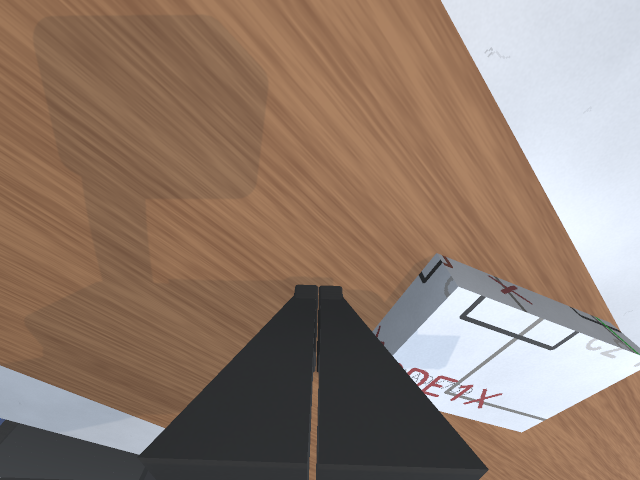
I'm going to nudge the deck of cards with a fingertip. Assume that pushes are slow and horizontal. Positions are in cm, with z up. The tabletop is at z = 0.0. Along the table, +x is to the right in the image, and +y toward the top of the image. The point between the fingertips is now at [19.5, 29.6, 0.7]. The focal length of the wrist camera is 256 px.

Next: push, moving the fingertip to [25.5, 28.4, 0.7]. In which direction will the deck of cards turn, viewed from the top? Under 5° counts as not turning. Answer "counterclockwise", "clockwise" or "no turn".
clockwise
